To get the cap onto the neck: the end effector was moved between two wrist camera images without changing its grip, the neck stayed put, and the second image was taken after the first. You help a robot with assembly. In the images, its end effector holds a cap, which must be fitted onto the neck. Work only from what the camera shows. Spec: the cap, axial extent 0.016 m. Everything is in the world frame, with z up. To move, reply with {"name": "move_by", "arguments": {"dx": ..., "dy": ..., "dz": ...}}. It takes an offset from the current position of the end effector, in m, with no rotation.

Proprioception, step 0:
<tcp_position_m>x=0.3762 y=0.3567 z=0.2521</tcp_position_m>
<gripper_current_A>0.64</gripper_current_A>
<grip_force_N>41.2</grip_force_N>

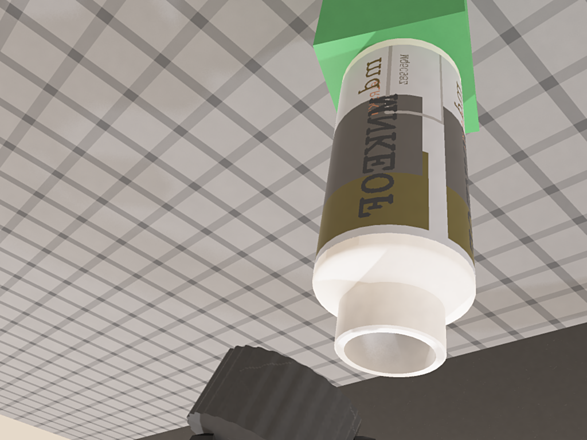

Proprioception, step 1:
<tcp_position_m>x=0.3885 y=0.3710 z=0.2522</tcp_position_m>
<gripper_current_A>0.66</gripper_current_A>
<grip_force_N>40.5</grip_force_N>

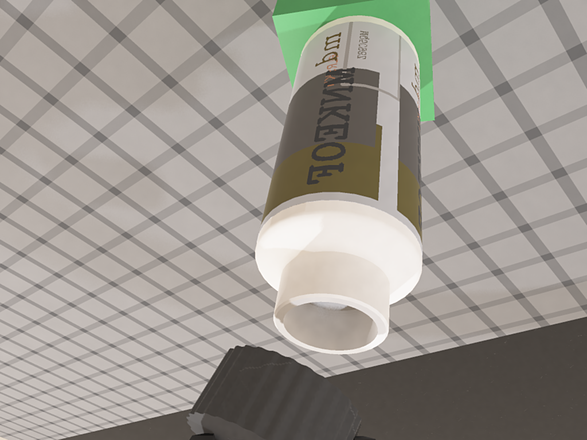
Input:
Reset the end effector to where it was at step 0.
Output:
{"name": "move_by", "arguments": {"dx": -0.0123, "dy": -0.0143, "dz": -0.0001}}
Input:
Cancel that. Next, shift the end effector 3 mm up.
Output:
{"name": "move_by", "arguments": {"dx": 0.0000, "dy": 0.0000, "dz": 0.0030}}
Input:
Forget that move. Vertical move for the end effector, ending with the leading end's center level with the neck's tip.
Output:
{"name": "move_by", "arguments": {"dx": 0.0000, "dy": 0.0000, "dz": -0.0167}}
